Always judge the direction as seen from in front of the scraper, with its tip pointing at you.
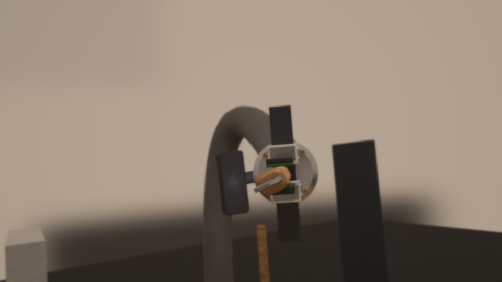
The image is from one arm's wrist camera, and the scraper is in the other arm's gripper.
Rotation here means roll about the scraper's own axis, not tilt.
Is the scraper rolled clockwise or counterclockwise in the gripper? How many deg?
counterclockwise, 22°
